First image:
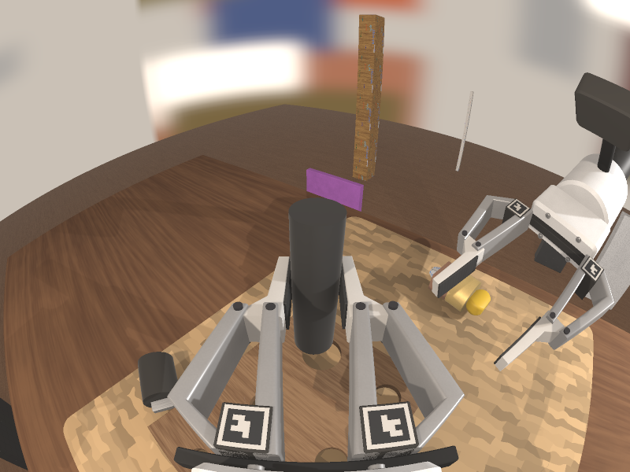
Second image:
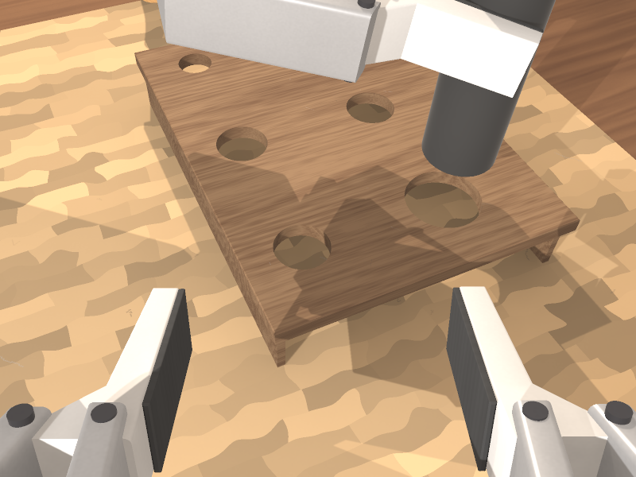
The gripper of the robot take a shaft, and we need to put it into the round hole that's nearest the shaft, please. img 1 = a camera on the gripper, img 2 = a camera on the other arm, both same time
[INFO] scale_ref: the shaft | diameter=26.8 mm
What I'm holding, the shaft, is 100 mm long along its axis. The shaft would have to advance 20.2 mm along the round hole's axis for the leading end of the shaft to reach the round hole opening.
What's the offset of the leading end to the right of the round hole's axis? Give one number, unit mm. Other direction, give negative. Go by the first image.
-6

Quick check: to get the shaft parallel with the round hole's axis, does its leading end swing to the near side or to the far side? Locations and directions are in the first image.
far side

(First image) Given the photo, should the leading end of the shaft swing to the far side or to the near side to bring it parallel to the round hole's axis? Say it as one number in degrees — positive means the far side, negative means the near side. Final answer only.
2.2

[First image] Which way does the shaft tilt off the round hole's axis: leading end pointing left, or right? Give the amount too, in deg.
1.4° left
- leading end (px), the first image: (313, 338)
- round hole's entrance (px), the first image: (321, 352)
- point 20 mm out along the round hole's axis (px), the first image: (322, 338)
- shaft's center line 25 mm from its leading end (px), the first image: (314, 315)
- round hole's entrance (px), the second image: (443, 198)
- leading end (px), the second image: (458, 149)
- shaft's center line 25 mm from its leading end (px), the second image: (475, 95)
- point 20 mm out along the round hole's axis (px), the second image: (453, 159)
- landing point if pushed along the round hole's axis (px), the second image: (448, 189)
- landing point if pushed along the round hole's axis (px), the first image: (313, 352)
